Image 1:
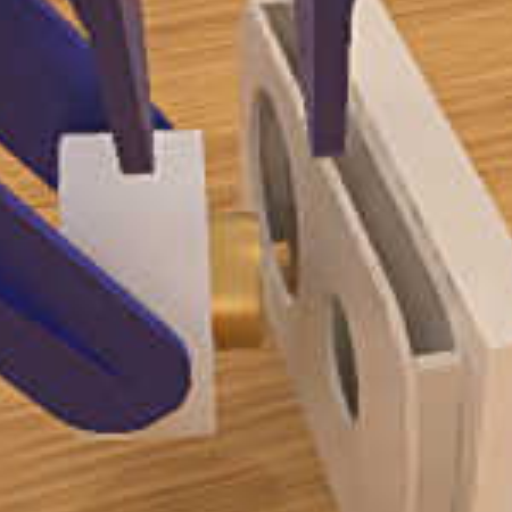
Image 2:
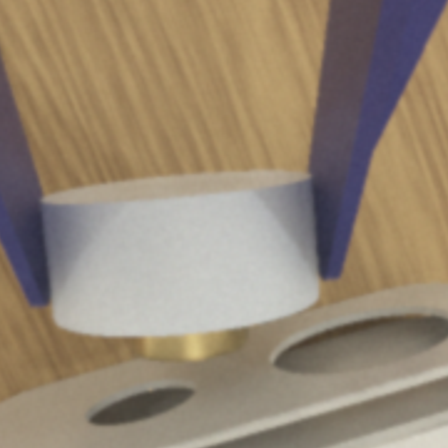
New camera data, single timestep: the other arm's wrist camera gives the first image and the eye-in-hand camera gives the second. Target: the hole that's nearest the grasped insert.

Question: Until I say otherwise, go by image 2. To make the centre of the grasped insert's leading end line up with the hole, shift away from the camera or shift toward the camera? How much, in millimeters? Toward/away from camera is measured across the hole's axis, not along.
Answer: Away, 8.1 mm
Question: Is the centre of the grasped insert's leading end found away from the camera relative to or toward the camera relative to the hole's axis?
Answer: Toward
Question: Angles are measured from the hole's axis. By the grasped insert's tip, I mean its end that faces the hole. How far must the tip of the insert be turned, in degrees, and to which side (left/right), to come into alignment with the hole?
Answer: 9 degrees, right
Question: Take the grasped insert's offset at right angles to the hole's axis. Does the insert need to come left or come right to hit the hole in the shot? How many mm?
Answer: Left, 11.5 mm
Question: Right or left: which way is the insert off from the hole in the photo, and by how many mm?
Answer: Right, 11.5 mm
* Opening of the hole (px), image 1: (339, 358)
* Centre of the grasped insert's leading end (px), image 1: (259, 280)
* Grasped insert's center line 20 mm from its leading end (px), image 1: (128, 286)
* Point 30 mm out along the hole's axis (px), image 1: (146, 388)
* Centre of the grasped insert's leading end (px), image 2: (190, 346)
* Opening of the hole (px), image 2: (140, 401)
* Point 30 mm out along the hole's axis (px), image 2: (97, 249)
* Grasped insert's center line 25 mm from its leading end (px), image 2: (177, 206)
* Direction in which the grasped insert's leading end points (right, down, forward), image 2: [0.07, 0.96, 0.28]
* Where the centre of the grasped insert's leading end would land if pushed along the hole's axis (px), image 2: (204, 397)
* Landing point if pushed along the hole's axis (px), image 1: (322, 271)
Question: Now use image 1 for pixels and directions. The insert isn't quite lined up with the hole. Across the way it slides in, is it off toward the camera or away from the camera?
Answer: away
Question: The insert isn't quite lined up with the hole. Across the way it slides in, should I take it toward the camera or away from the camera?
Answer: toward
